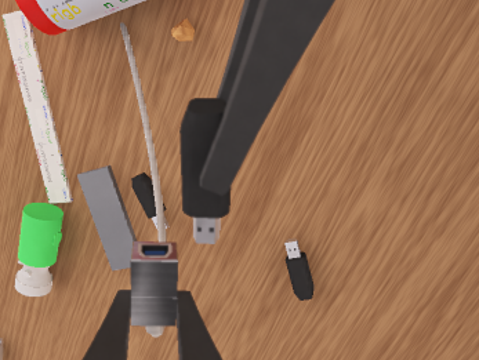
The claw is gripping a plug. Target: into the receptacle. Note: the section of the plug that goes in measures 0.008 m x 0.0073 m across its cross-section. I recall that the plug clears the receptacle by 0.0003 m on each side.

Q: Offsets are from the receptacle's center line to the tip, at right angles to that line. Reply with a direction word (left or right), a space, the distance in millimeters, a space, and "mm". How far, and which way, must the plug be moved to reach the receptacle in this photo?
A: left 15.9 mm

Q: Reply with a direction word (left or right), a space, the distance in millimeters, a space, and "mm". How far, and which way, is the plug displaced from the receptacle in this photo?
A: right 15.9 mm

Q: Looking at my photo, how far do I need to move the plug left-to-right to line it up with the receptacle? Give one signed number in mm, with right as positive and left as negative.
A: -15.9 mm

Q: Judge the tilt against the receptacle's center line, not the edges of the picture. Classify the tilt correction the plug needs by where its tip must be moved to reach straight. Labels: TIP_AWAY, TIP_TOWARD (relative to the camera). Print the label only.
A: TIP_TOWARD

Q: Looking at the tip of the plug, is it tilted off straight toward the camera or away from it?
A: Away

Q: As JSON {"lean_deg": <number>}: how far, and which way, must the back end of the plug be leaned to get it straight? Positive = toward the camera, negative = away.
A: {"lean_deg": -16.8}

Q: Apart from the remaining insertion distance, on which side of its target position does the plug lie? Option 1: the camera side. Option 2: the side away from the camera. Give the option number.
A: 1

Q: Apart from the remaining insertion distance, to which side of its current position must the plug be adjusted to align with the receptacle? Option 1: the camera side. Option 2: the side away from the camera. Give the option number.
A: 2

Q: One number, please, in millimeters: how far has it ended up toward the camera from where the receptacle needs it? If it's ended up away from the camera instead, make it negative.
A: +2.0 mm

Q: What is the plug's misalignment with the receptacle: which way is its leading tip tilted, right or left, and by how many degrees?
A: Right, 3.2 degrees

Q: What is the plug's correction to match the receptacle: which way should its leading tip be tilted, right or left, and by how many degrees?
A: Left, 3.2 degrees

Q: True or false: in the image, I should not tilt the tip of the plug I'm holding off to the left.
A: False
